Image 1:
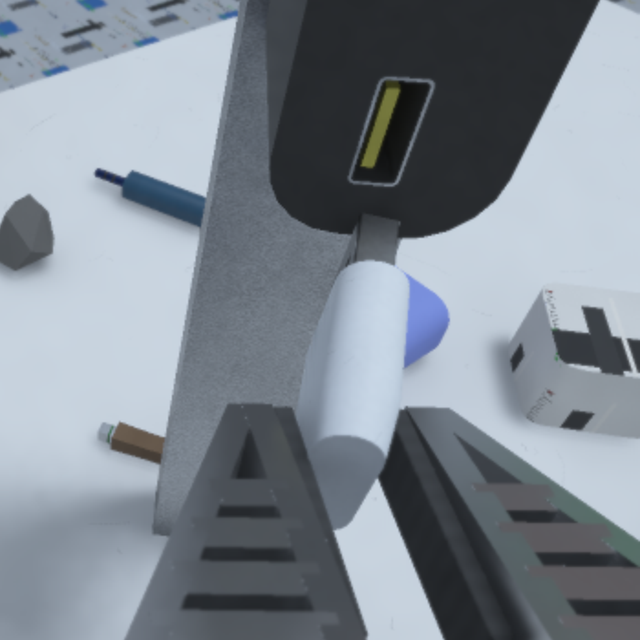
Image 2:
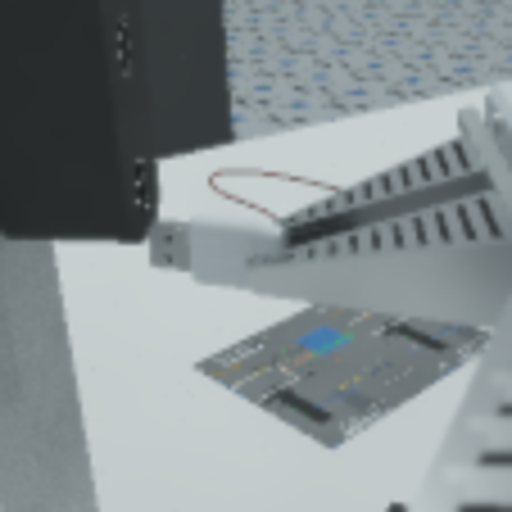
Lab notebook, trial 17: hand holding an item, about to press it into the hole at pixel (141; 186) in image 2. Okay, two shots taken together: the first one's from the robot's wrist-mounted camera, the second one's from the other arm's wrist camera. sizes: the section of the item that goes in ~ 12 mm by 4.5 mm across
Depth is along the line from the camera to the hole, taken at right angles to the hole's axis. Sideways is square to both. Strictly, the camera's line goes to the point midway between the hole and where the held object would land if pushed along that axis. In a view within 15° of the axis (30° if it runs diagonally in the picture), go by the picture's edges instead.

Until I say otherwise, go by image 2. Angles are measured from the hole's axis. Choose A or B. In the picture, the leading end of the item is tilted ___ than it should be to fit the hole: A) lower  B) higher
B
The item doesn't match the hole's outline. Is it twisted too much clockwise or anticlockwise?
clockwise
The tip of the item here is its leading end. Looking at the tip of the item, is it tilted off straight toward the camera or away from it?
Away
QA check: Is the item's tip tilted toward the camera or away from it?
The tip is tilted 9° away from the camera.
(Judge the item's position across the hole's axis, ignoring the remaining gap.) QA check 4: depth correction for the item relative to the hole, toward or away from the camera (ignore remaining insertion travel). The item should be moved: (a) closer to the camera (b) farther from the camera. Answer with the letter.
a
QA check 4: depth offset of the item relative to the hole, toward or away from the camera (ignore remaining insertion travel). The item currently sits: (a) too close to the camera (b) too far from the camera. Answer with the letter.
b
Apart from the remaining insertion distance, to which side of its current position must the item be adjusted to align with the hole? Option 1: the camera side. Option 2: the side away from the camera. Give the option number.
1
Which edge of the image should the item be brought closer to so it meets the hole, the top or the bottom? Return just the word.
top
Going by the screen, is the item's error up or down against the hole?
The error is down on the screen.
